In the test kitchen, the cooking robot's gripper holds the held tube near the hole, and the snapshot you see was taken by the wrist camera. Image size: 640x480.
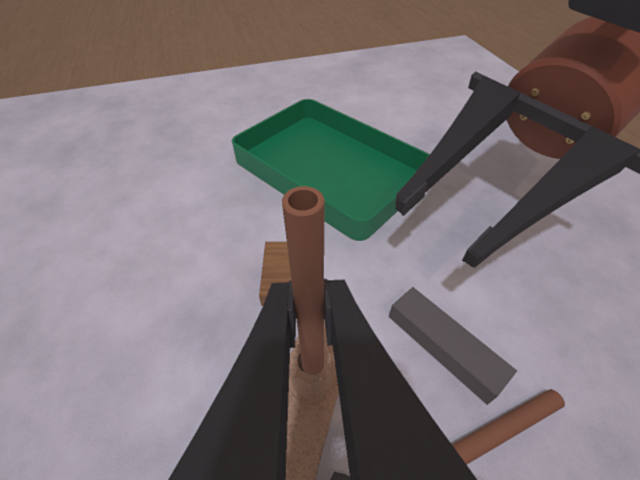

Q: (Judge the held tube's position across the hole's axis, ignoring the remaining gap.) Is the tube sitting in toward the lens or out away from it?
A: in
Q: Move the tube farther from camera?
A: Yes
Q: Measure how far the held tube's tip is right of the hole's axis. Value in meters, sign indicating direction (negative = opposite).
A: 0.0015
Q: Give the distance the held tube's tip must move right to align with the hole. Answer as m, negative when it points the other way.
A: -0.0015
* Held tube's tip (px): (313, 363)
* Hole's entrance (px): (309, 360)
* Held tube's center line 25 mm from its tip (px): (311, 342)
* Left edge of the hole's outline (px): (297, 361)
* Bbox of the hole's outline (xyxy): [297, 348, 322, 373]
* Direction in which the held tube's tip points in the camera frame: [0.01, 0.64, 0.77]
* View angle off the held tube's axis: 21°
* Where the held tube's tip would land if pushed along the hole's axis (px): (313, 371)
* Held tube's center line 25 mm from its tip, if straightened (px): (311, 342)
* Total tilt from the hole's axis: 0°
